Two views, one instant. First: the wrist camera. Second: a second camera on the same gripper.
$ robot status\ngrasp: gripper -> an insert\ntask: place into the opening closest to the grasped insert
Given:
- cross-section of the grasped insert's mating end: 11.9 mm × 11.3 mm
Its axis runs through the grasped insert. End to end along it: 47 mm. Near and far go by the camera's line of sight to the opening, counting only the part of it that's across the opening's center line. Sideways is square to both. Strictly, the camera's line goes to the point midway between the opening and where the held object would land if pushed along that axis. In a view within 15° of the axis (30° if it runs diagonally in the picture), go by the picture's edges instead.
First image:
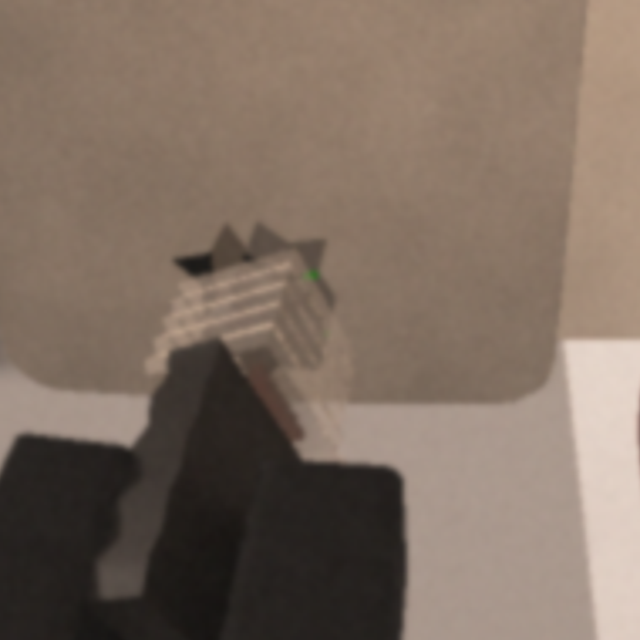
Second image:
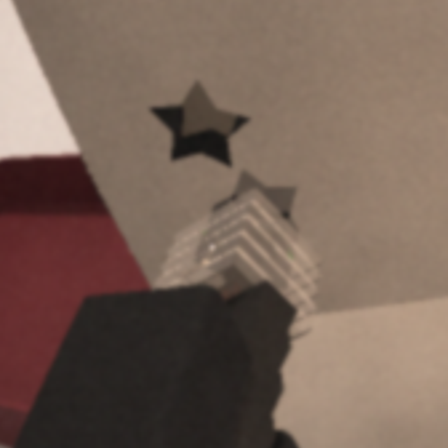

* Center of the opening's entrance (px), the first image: (233, 277)
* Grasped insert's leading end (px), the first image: (284, 267)
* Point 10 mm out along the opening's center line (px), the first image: (217, 332)
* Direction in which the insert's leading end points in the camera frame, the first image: [-0.01, -0.50, 0.87]
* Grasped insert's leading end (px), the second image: (260, 205)
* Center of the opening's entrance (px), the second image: (199, 127)
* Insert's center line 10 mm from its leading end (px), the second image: (245, 254)
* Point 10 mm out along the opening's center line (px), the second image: (180, 170)
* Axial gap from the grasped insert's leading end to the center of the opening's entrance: 9 mm
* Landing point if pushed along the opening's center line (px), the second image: (271, 165)
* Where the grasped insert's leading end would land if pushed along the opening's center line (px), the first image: (295, 219)

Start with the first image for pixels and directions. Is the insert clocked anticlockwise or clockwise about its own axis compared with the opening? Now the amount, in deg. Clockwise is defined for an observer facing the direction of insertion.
Anticlockwise, 22°

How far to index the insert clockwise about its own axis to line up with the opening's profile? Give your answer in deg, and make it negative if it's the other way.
22

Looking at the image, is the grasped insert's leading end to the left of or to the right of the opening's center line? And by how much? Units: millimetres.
Right, 5 mm

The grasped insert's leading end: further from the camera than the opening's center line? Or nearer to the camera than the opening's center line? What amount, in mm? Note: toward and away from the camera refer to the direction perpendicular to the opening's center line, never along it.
Nearer, 10 mm

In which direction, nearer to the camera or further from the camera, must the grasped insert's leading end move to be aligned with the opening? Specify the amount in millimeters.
Further, 10 mm

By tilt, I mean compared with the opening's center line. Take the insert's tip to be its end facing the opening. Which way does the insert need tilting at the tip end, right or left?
Left
